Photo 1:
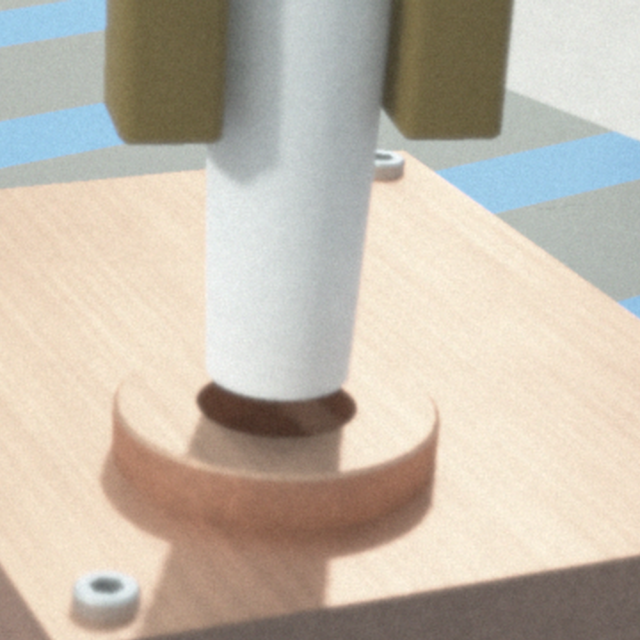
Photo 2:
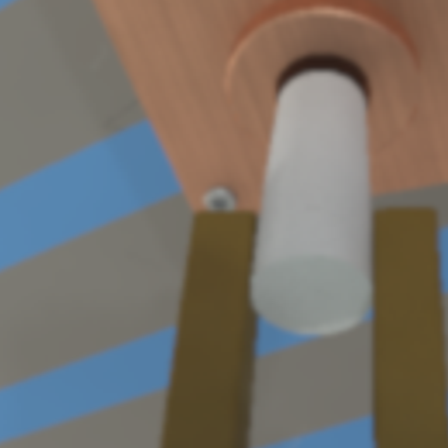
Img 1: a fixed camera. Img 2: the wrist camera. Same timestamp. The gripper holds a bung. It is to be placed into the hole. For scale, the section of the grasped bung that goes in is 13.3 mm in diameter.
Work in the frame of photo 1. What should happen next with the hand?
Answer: It's lined up and straight, so push it straight in.
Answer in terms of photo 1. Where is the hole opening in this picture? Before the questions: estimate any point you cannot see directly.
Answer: (276, 403)
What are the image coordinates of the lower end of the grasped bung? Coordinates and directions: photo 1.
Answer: (277, 369)
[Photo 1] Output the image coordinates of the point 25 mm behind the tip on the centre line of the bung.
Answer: (295, 76)
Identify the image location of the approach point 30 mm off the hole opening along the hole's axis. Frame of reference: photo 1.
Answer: (298, 52)
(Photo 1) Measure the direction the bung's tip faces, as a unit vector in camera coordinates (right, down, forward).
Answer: [-0.04, 0.89, 0.46]
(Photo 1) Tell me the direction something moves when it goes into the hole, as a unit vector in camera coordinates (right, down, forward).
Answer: [-0.04, 0.89, 0.46]
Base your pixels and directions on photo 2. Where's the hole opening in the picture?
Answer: (323, 91)
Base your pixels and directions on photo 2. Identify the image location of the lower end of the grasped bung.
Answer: (321, 106)
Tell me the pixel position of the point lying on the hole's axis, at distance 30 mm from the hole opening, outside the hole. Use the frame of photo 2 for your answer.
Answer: (314, 249)
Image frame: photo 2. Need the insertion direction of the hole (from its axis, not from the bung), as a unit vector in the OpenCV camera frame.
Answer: [-0.05, -0.72, 0.69]
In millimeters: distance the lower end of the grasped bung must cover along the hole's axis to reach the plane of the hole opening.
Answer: 3.1 mm
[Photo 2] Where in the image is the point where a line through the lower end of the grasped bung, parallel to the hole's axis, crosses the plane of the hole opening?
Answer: (322, 92)
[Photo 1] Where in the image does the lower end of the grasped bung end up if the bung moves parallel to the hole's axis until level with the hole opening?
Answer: (275, 403)
